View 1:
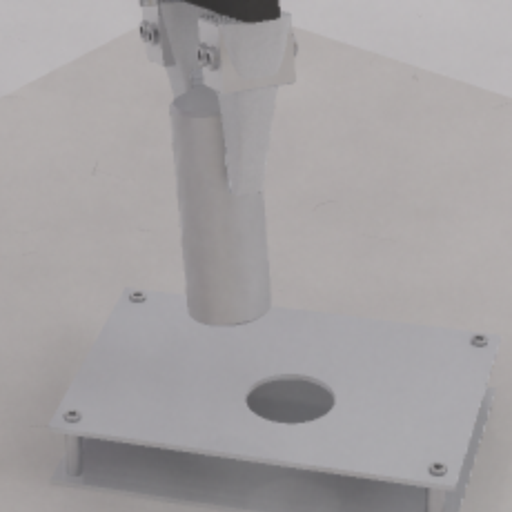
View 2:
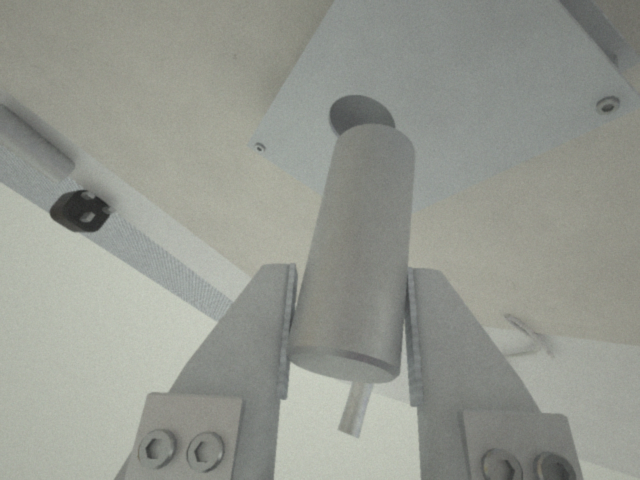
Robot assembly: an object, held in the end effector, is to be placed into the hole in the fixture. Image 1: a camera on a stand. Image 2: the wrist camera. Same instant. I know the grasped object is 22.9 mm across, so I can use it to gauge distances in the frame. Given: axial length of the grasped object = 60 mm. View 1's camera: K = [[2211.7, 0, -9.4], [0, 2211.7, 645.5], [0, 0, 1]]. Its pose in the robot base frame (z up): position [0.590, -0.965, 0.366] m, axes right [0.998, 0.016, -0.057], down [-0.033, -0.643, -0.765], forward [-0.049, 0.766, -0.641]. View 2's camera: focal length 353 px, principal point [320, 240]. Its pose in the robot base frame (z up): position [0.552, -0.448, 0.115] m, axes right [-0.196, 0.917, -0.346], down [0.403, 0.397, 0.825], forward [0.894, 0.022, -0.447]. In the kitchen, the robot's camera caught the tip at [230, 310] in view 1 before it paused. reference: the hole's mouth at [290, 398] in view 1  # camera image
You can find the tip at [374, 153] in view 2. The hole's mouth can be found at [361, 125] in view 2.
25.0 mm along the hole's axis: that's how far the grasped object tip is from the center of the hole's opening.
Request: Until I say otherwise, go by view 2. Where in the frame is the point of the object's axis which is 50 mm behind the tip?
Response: [347, 323]
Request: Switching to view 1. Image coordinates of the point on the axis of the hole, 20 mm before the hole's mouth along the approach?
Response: [292, 336]
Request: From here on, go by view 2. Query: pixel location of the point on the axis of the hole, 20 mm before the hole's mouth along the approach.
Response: [343, 166]
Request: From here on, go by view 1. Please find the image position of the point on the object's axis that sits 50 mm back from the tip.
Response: [215, 134]
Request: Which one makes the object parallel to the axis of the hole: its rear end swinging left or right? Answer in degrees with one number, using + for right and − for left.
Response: 5
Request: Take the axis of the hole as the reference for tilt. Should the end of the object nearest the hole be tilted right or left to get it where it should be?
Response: left
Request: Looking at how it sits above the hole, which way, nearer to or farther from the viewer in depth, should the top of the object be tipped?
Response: Toward the viewer
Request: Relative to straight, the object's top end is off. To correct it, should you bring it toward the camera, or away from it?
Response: toward
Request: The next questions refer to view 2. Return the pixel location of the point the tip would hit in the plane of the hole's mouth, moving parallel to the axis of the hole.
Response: [396, 97]
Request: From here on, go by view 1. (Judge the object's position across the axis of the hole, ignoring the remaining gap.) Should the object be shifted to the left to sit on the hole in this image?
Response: No
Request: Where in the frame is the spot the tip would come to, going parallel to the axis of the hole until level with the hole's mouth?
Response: [229, 387]
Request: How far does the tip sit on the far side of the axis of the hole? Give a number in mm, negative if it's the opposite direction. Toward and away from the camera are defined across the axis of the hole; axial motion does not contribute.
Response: 5.1
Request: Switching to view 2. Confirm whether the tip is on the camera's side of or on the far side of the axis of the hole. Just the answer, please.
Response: Camera's side
